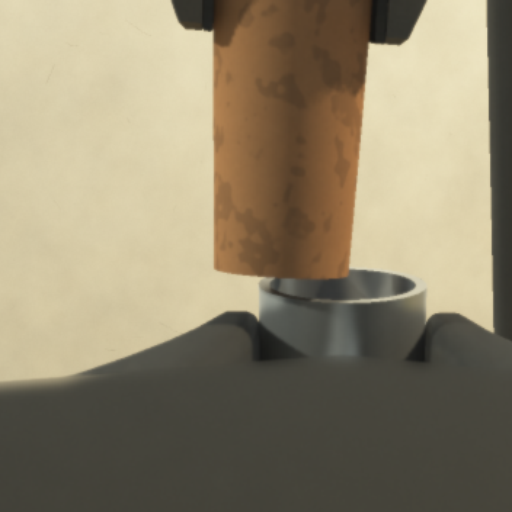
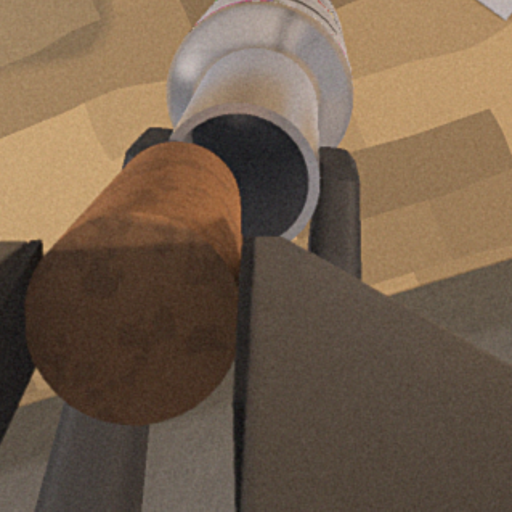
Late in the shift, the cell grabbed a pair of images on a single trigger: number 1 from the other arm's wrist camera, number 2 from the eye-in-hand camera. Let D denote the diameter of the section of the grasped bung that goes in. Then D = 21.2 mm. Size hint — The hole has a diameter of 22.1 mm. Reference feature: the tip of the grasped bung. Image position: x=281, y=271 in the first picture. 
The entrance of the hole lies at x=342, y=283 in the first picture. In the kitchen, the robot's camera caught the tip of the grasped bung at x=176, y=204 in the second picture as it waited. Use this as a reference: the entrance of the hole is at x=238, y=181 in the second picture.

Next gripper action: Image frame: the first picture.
Tilt the grasped bung's rear end 3 degrees left and 6 degrees towards the camera, pivoting on its tip. Shift the grasped bung 9 mm right and 4 mm away from the camera. Then slide it straight in.
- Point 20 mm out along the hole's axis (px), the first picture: x=343, y=149
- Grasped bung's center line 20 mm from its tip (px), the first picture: x=287, y=133
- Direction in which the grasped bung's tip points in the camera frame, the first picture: [-0.06, 0.98, 0.19]
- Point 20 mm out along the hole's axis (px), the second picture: x=225, y=236
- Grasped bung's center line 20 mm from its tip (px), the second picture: x=160, y=248
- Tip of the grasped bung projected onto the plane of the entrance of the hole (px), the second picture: x=179, y=198
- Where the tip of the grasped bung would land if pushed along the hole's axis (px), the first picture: x=281, y=288
